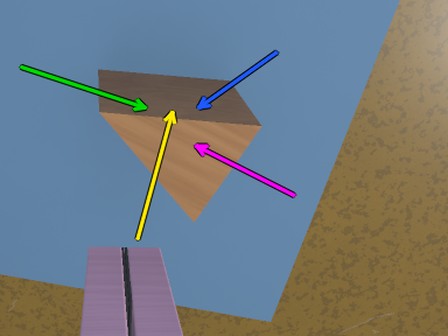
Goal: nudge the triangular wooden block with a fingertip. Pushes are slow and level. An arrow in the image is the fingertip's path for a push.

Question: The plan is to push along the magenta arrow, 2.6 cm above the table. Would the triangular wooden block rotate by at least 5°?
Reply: No
